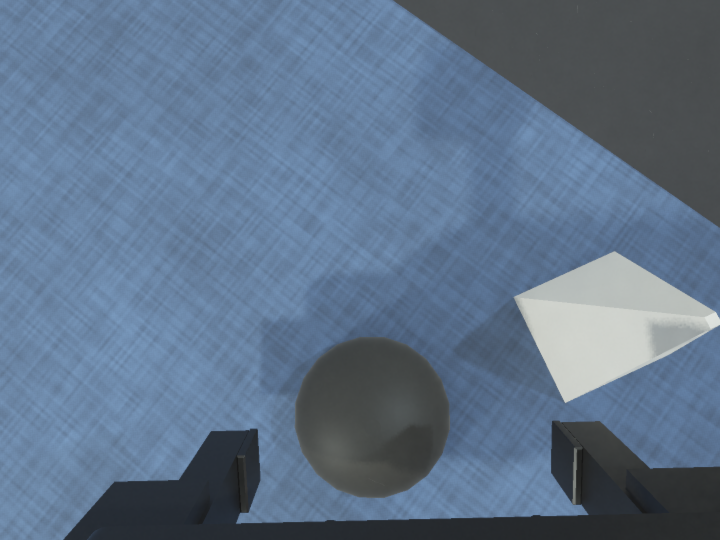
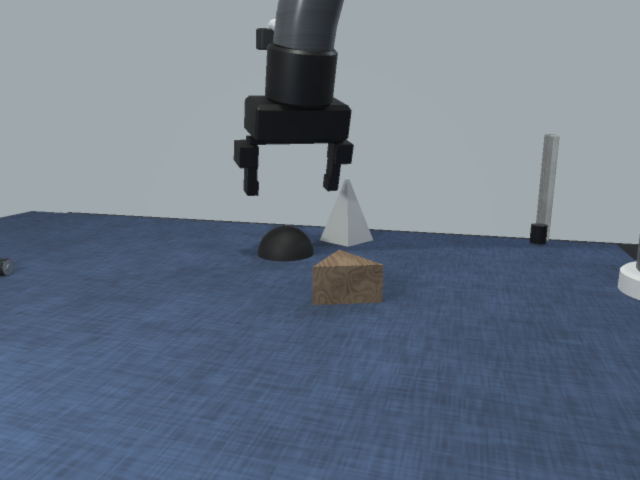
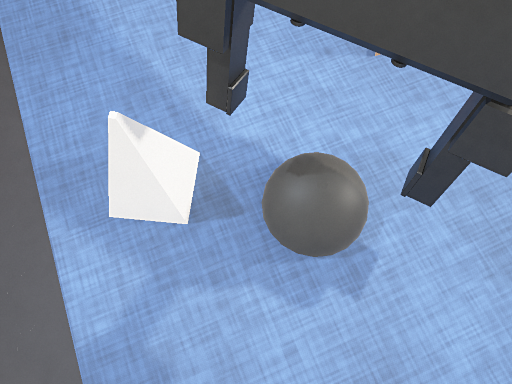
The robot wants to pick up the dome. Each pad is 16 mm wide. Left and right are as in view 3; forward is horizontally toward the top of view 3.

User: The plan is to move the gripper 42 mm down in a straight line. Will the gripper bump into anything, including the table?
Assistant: No.
